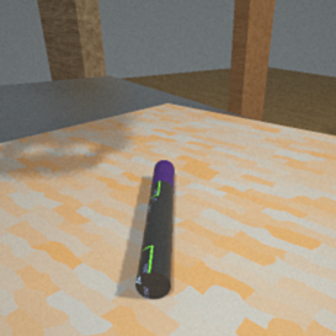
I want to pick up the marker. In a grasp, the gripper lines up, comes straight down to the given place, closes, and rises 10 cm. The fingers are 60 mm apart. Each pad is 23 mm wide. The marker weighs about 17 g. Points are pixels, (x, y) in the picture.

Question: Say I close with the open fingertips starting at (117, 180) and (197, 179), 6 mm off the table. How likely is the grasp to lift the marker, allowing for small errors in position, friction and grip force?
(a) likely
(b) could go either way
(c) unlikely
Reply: b
